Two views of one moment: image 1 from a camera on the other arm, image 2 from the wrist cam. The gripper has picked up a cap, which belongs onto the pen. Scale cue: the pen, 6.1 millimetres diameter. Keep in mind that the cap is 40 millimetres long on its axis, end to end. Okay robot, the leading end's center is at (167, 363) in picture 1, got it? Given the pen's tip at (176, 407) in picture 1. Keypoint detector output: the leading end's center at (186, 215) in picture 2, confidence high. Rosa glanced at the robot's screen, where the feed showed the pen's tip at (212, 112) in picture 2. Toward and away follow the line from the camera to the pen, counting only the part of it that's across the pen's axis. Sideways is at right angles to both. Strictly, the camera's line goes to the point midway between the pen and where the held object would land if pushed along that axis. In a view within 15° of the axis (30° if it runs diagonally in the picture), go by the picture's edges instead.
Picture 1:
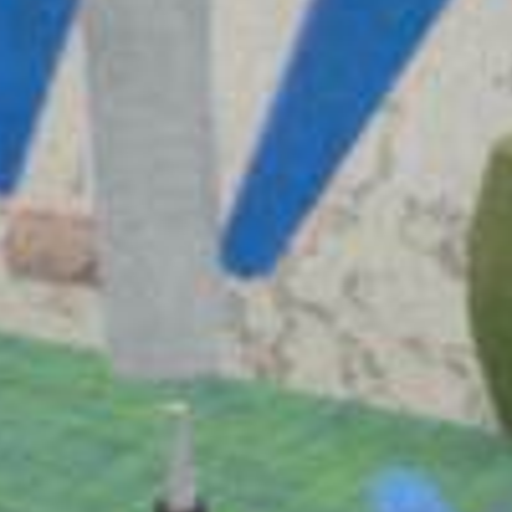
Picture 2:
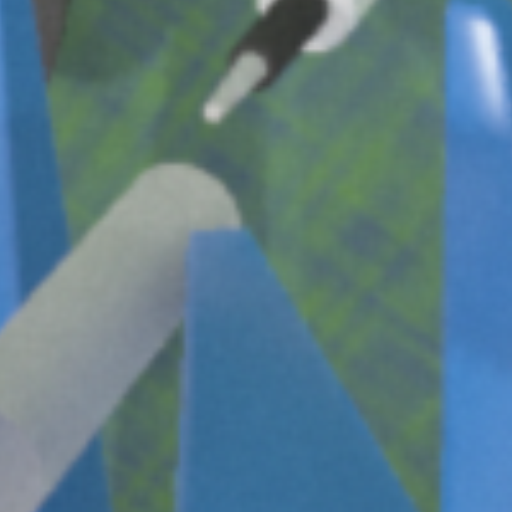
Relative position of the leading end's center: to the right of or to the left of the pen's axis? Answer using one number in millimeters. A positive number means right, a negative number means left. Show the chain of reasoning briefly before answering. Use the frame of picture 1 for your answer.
Leading end at (167, 363), pen at (176, 407)
Gap along the axis ≈ 7.4 mm
Pushed straight on, it lands at (170, 435)
Its miss has a component of 6.7 px left
Scale that way ≈ 10.21 px/mm
Offset = 6.7 / 10.21 = 0.7 mm
So: -0.7
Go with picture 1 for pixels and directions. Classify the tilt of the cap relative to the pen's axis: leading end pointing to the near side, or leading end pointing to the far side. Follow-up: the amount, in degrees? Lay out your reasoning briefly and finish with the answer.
If it were straight, the cap would be seen about 70° from end-on
It's seen about 70° from end-on
Its rear end leans 70 - 70 = 0°
So: 0°
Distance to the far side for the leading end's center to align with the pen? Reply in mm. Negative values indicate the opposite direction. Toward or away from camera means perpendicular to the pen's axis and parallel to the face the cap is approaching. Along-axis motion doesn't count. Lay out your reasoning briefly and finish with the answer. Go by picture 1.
Picture 1: leading end at (167, 363), pen at (176, 407)
Picture 2: leading end at (186, 215), pen at (212, 112)
Let g be the gap along the axis, d the offset away from picture 1's camera, and s the offset to the right in picture 1
s ≈ -0.7 mm
In picture 1 it looks 4.2 mm out along the axis: 0.93 g + 0.36 d = 4.2
In picture 2 it looks 9.0 mm out along the axis: 0.56 g - 0.61 d - 0.55 s = 9.0
Solving: g = 7.4 mm, d = -7.4 mm
So: 7.4
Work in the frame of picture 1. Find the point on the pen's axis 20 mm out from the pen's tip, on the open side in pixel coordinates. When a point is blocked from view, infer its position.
(168, 215)
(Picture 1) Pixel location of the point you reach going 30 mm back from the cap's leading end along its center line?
(147, 49)
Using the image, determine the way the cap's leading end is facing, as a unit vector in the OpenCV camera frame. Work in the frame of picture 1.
[0.03, 0.96, 0.28]
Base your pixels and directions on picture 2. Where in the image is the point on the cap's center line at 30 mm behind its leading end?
(39, 391)
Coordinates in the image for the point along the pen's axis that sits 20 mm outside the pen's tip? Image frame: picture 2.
(128, 210)
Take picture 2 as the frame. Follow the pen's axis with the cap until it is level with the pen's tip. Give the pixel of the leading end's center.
(214, 179)
